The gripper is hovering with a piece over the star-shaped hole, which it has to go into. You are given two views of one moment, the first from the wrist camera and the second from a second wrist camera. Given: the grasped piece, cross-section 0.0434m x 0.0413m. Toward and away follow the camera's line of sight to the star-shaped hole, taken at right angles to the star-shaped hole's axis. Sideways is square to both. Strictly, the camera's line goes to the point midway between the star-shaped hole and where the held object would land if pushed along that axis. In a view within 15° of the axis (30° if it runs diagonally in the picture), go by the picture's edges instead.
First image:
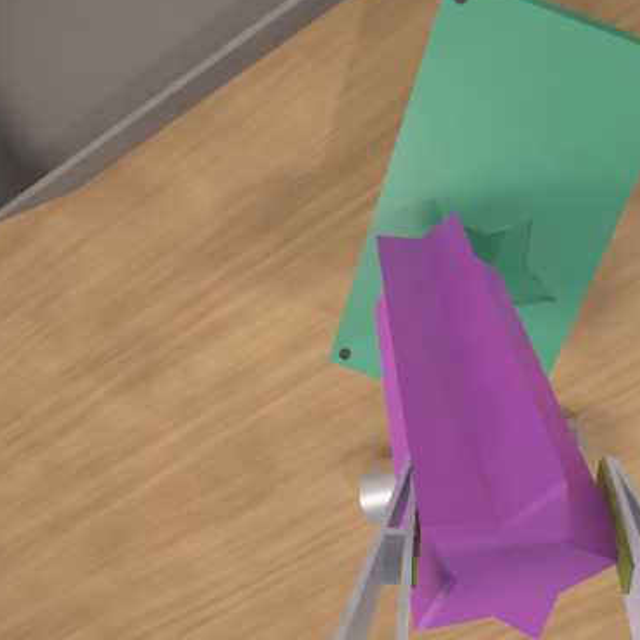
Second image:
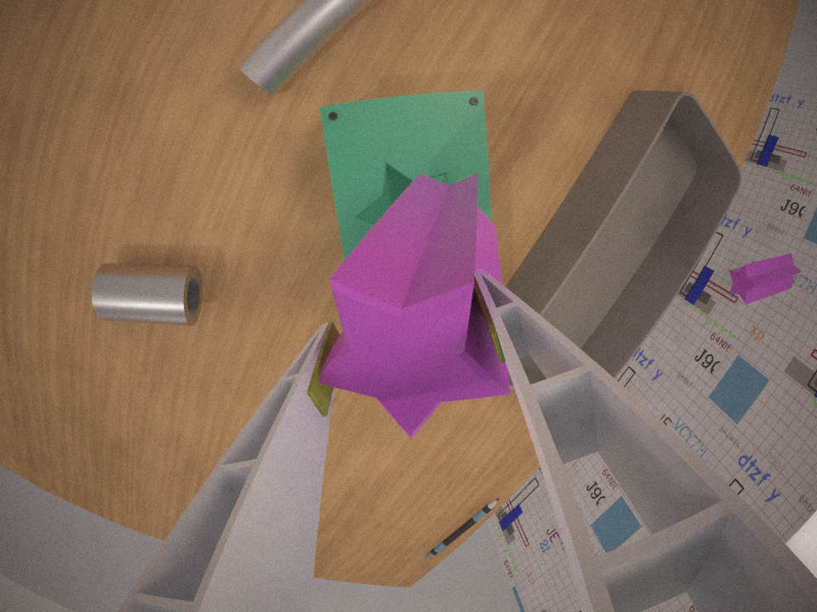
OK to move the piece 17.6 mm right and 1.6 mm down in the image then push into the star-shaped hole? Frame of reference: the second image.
No. That move goes the wrong way. Tilt the piece's back end 19.8 degrees right and 2.3 degrees up in the image, pivoting on its tip. Turn it 15.0 degrees clockwise, as seen from its back end. Shift the piece 17.6 mm left and 1.6 mm down in the image. Then push it straight in.
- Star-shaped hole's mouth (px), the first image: x=484, y=273
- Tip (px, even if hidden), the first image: x=430, y=269
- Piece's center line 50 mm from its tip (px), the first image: x=454, y=355
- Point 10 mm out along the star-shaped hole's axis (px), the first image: x=480, y=284
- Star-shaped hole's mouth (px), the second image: x=408, y=209
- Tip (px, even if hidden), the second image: x=450, y=210
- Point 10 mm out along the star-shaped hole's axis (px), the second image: x=412, y=213
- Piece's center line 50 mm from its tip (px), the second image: x=439, y=245
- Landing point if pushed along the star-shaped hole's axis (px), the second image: x=442, y=204
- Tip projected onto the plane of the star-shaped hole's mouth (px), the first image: x=437, y=254
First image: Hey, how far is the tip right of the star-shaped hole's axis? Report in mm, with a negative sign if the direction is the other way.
-17.6
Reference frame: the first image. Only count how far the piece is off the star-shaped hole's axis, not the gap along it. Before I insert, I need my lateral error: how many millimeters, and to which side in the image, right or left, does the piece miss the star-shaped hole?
17.6 mm, left
